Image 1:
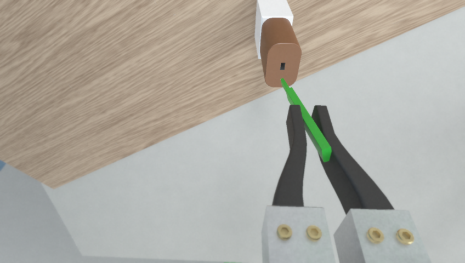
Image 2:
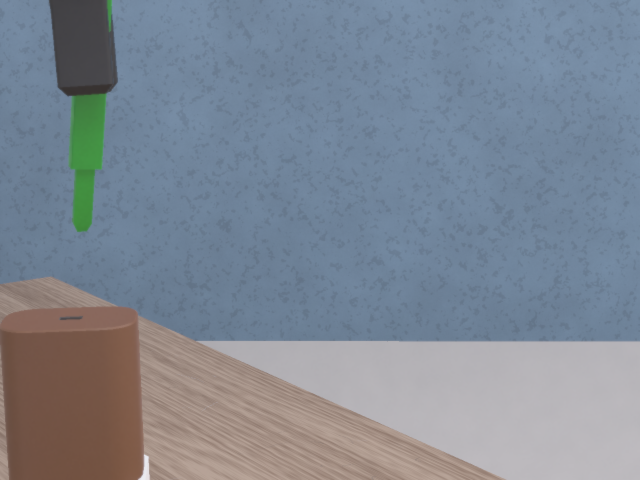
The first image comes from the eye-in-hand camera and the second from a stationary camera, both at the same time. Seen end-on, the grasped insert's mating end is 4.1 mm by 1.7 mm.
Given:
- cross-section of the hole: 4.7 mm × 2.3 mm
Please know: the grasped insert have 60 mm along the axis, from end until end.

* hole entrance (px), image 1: (282, 66)
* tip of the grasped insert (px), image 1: (281, 80)
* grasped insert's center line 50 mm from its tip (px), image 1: (316, 137)
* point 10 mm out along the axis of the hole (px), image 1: (285, 75)
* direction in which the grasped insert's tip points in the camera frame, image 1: [-0.14, -0.60, 0.79]
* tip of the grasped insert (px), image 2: (81, 231)
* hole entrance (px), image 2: (70, 318)
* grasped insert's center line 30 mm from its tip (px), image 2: (88, 100)
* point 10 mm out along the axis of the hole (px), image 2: (68, 274)
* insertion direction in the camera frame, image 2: [0.02, 0.98, 0.19]
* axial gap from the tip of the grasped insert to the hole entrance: 19.0 mm
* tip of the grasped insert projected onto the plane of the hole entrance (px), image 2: (85, 313)
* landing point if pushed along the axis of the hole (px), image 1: (277, 62)
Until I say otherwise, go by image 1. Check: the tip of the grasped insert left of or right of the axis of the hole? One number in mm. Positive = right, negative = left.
-2.5
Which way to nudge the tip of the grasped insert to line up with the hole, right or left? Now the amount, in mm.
right, 2.5 mm
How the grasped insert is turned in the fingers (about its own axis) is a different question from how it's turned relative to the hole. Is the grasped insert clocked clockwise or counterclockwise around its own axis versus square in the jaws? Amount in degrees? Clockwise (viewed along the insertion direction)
Hard to tell from this view: somewhere between 4° counterclockwise and 37° counterclockwise. A closer look or another angle would help.
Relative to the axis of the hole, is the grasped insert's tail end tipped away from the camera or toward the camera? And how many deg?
toward, 4°
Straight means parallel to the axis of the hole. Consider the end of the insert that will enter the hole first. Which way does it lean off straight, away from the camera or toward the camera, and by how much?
Away from the camera, 4°
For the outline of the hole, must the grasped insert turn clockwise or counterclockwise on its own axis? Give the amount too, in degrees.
Hard to tell from this view: somewhere between 27° clockwise and 6° counterclockwise. A closer look or another angle would help.
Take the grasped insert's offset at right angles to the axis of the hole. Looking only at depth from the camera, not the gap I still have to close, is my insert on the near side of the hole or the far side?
It's on the near side.
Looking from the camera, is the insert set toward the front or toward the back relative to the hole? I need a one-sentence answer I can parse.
It is set toward the front.
